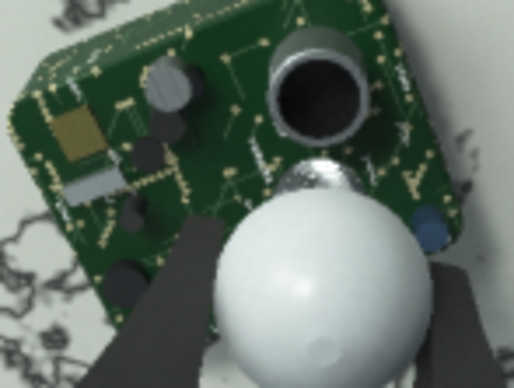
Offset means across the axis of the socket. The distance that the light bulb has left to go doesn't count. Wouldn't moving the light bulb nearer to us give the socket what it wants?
Yes
